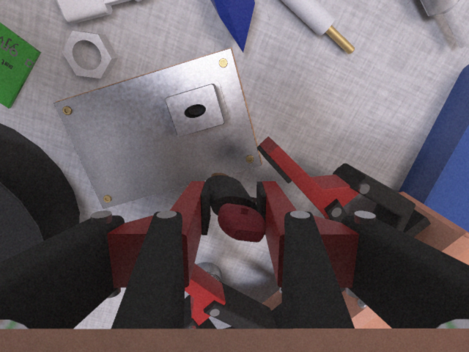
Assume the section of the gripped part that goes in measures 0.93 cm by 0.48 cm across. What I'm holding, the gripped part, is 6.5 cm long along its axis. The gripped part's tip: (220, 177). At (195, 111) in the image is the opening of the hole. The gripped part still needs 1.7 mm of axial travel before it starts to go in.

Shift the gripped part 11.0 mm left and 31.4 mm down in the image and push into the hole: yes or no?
No. That move goes the wrong way. Swing the gripped part's rear end 9 degrees left and 3 degrees down in the image, pivoting on its tip. Roll it 28 degrees counterclockwise, as seen from its rear end. Shift the gripped part 11.0 mm left and 31.4 mm up in the image. Then push it straight in.
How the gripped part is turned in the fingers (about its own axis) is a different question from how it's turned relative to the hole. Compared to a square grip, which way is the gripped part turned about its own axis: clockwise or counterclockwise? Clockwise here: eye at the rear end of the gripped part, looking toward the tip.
clockwise
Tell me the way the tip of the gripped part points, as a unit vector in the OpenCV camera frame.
[-0.17, -0.26, 0.95]
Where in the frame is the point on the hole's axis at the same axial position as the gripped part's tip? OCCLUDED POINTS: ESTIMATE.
(194, 111)
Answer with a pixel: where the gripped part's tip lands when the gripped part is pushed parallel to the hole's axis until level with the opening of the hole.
(220, 176)
